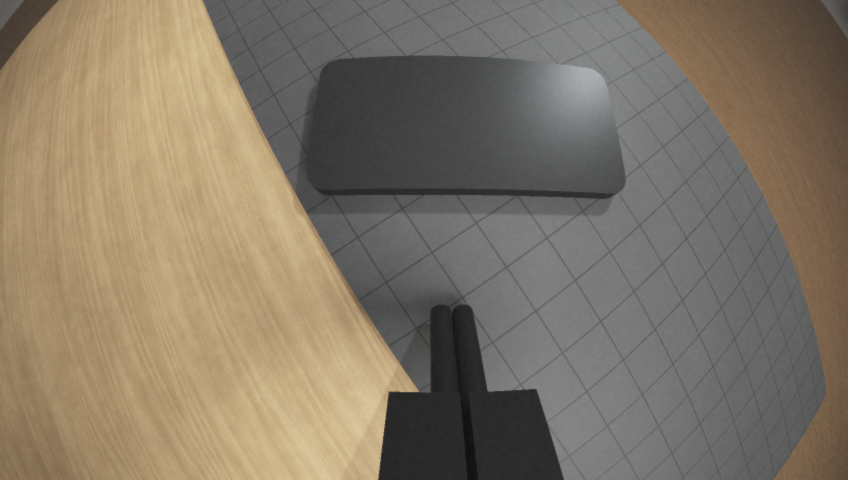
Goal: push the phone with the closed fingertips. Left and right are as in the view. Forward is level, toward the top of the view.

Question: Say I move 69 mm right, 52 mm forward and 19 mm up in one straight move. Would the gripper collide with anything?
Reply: No
